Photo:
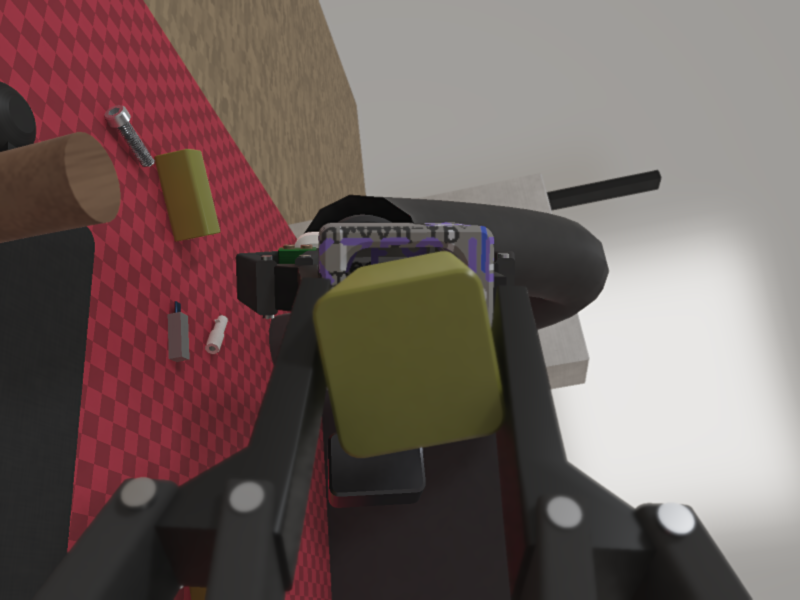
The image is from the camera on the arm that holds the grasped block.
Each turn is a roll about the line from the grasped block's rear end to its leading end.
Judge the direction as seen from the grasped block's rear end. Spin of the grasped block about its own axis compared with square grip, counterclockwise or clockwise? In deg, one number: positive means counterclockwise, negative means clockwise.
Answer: 13
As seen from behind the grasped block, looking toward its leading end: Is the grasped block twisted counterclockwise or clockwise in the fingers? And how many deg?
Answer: 13 degrees counterclockwise
